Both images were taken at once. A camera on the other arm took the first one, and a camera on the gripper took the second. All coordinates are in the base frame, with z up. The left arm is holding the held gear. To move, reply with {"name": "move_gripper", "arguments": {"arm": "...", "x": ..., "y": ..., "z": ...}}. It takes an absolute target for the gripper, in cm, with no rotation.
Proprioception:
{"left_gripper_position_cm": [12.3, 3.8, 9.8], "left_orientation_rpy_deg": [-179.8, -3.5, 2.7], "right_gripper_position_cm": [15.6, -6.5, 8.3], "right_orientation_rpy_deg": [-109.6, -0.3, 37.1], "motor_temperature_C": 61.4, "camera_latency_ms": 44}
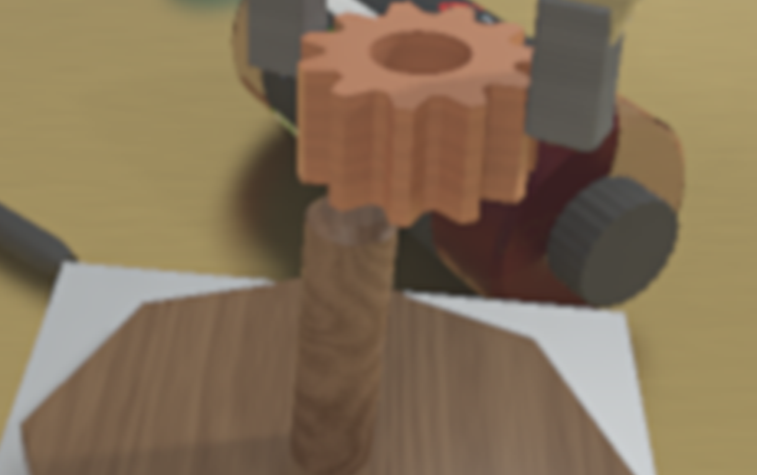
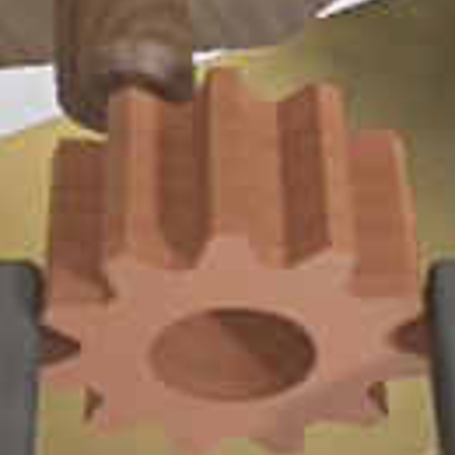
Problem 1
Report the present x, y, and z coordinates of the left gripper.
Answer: [12.3, 3.8, 9.8]
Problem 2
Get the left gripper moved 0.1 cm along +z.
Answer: {"name": "move_gripper", "arguments": {"arm": "left", "x": 12.3, "y": 3.8, "z": 9.9}}
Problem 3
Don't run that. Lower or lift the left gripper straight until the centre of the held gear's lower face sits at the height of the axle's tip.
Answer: {"name": "move_gripper", "arguments": {"arm": "left", "x": 12.3, "y": 3.8, "z": 8.7}}
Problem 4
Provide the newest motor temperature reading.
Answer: 61.4 C
